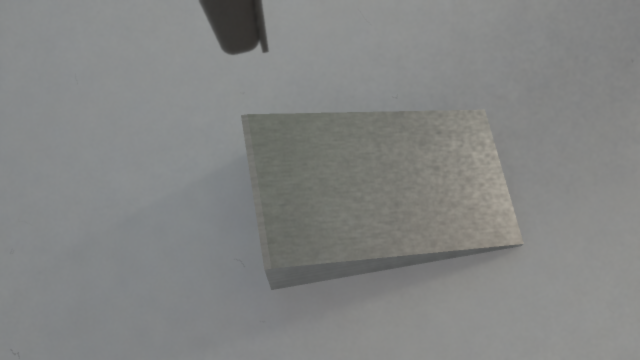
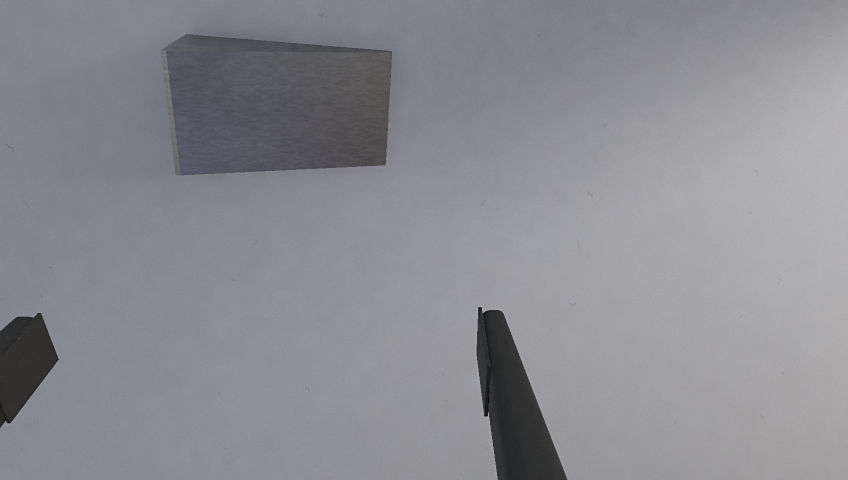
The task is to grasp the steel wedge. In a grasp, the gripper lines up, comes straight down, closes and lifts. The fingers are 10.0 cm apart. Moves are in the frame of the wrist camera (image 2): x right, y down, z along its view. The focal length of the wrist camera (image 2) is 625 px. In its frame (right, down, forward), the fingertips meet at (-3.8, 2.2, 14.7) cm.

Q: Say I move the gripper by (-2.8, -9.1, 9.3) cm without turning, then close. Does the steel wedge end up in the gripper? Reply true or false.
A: false
